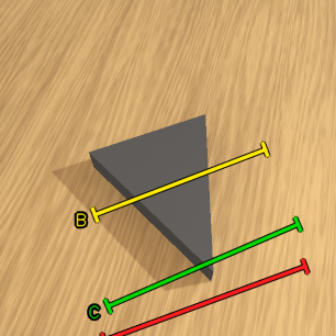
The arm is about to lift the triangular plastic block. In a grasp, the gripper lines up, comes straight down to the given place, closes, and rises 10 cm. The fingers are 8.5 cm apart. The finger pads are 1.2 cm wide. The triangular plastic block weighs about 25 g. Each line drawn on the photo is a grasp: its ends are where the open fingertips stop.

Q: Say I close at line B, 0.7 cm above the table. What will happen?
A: It's held firmly, and lifts cleanly.
